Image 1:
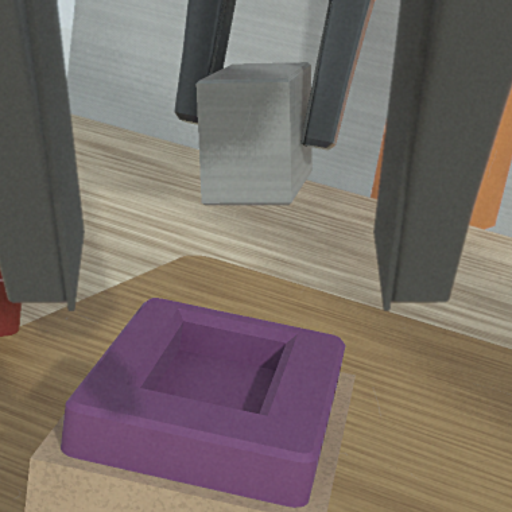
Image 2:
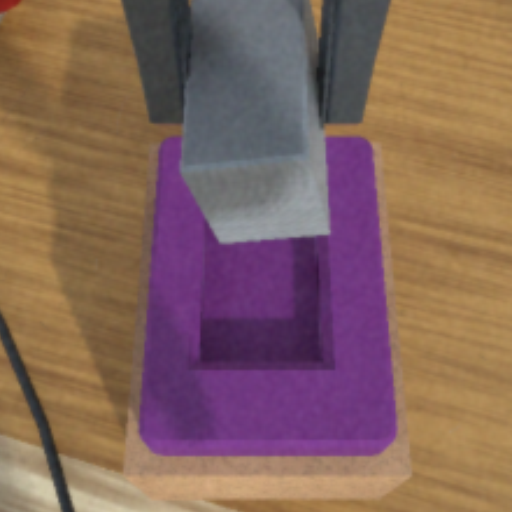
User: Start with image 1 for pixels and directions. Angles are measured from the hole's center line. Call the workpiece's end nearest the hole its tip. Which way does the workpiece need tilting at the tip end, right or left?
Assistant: Left
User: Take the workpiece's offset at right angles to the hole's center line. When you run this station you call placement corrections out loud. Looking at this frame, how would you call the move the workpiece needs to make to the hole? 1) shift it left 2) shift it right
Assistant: 1
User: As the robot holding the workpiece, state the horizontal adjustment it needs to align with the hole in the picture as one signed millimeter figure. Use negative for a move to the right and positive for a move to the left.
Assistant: +2.6 mm
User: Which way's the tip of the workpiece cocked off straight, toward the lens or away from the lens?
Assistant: Toward
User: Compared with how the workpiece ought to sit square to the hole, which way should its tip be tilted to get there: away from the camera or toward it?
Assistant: Away from the camera
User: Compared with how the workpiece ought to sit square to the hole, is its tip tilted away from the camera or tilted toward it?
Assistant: Toward it
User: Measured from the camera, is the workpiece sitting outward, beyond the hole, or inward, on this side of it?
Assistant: Outward
